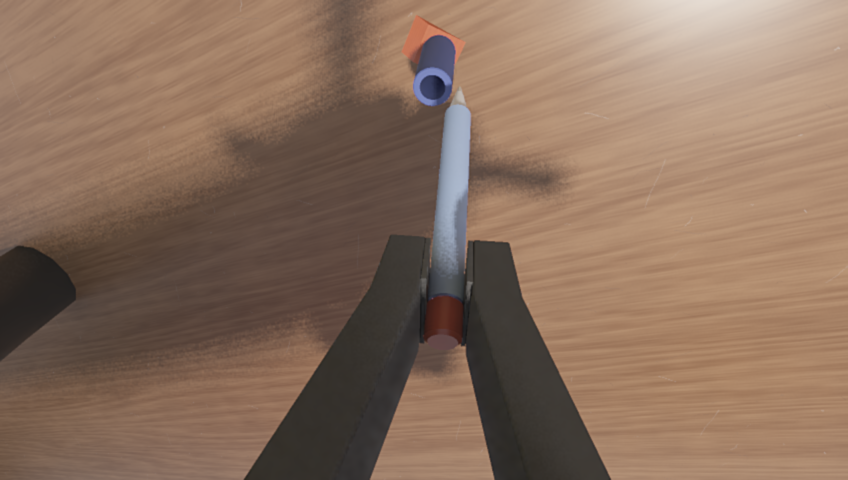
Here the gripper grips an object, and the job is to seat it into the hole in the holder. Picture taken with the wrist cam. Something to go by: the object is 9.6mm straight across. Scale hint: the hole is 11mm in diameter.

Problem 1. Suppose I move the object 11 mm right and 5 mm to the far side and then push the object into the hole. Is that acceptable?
No. That move goes the wrong way. Tilt the object's tail end 9.2° to the near side, pivoting on its leading end. Move the object 11 mm left and 5 mm to the far side. Then slide it straight in.

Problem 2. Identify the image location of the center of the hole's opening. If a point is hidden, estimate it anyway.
x=432, y=87

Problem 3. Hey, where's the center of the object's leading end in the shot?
x=459, y=87

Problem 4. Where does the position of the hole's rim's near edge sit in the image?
x=433, y=74

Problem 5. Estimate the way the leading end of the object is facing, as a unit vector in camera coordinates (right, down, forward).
[0.08, -0.75, 0.66]

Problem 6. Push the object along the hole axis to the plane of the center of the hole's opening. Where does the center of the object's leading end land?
x=460, y=78

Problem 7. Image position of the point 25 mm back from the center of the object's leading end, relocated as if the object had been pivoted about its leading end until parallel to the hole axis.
x=457, y=114
